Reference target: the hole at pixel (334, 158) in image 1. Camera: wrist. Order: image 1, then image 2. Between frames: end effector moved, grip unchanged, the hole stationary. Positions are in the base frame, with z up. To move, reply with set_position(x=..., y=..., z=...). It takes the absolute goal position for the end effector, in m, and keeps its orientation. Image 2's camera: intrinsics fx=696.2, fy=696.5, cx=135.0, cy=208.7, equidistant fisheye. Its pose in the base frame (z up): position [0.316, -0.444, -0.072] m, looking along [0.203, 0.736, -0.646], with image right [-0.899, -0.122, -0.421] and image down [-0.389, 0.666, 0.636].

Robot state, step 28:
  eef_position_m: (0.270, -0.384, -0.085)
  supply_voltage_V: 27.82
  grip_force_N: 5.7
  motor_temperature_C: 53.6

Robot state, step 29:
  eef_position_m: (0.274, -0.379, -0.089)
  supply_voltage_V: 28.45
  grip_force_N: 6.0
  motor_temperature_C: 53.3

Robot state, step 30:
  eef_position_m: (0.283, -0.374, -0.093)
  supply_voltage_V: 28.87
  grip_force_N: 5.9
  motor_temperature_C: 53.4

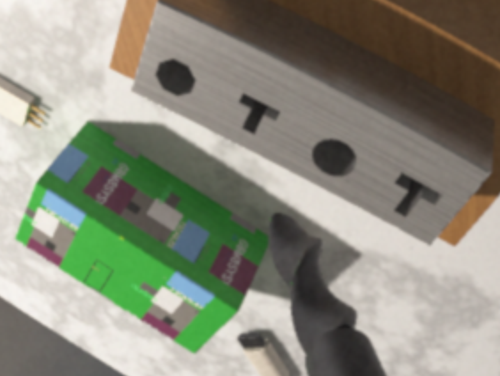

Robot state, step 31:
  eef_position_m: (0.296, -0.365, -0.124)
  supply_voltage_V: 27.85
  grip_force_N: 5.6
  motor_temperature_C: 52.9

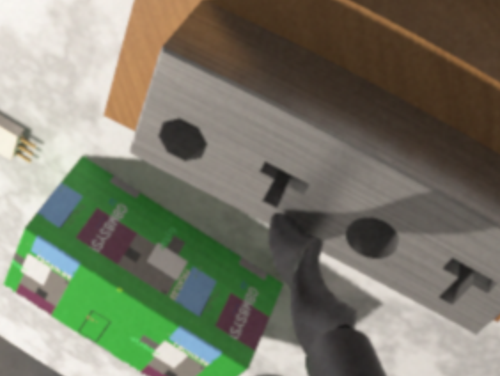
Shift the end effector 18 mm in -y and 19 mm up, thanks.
set_position(x=0.296, y=-0.383, z=-0.105)
